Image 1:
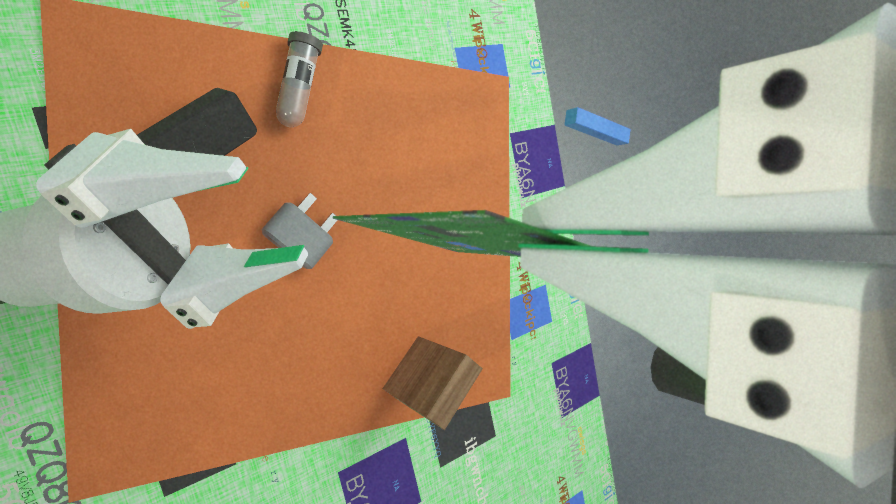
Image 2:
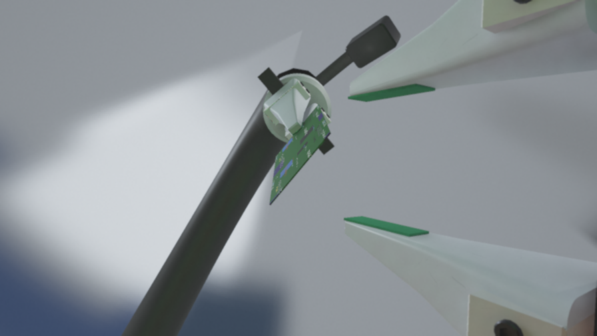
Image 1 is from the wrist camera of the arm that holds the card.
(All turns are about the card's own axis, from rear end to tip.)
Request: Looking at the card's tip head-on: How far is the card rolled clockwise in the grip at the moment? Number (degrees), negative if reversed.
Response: -12
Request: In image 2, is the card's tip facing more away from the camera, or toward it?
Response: Toward
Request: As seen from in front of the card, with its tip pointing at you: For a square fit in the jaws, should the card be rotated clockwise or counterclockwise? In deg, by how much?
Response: 12° clockwise
